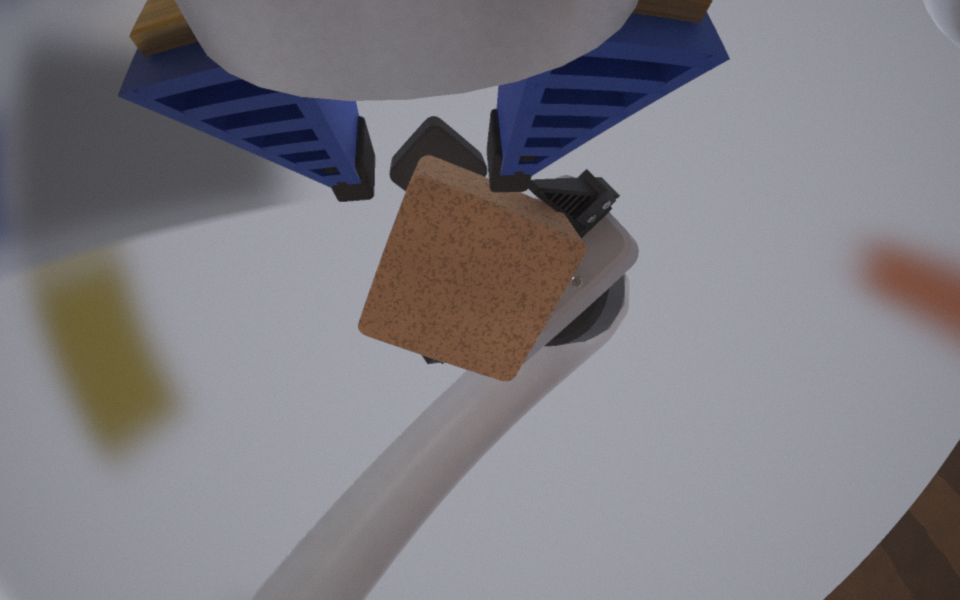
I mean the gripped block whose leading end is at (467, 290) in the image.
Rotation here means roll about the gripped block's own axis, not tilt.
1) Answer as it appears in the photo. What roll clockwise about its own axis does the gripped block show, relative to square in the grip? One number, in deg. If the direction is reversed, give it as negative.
-19
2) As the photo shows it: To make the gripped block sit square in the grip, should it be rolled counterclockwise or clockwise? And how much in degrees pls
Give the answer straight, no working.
Clockwise, 19°
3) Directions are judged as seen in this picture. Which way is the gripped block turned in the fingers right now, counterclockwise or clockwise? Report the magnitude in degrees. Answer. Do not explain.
Counterclockwise, 19°
